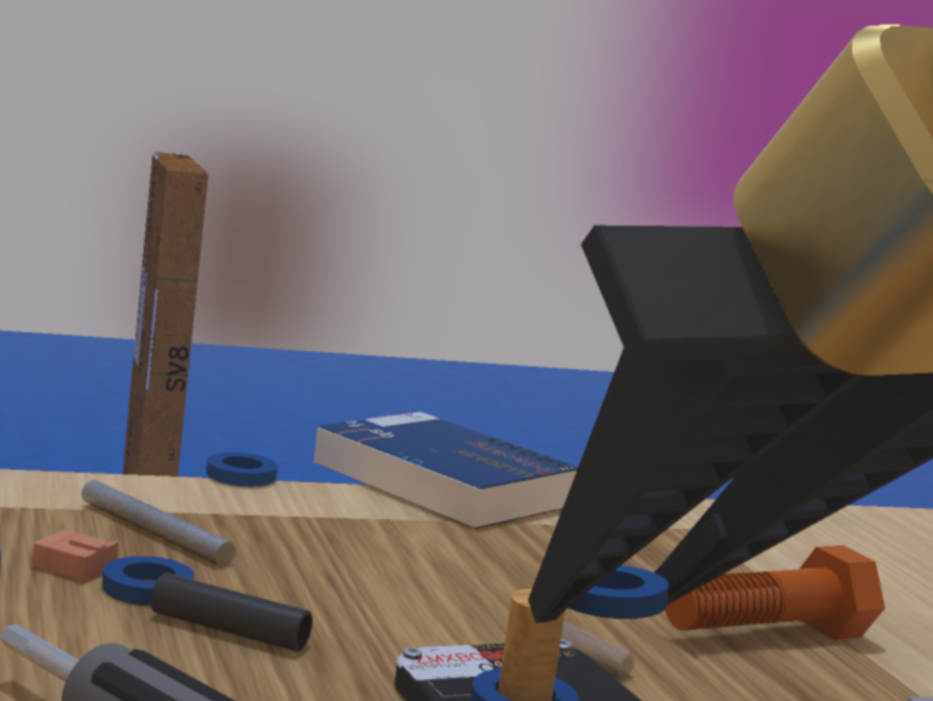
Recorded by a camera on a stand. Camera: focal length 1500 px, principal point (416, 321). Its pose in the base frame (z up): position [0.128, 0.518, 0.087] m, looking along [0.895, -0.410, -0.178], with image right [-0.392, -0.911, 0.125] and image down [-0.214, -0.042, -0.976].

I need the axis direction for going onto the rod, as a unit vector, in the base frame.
[0.00, 0.00, -1.00]

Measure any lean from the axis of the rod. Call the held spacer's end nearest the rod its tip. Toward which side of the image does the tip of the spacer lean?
Right

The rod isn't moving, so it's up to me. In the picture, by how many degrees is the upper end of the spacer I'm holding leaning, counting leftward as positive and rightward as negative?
5°

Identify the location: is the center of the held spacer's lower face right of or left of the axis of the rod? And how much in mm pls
right, 16.8 mm

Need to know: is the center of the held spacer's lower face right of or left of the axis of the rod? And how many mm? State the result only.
right, 16.8 mm

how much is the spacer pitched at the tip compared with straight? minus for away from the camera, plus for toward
+2°

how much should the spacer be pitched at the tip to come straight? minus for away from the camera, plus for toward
-2°

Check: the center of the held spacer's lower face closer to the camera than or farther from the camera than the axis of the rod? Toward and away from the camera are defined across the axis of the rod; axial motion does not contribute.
closer

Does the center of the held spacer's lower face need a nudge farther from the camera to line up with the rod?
yes

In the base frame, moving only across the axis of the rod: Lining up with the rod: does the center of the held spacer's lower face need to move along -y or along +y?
+y

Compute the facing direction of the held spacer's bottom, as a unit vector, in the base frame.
[-0.08, -0.05, -1.00]
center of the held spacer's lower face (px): (611, 601)
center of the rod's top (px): (538, 599)
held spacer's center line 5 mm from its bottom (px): (612, 580)
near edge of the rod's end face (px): (536, 608)
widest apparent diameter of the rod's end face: 55 px
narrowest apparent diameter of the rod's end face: 19 px
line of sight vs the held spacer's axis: 72°
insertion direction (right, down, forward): [-0.13, 0.98, 0.18]
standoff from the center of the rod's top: 5.0 mm
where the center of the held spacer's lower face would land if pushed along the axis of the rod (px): (607, 621)
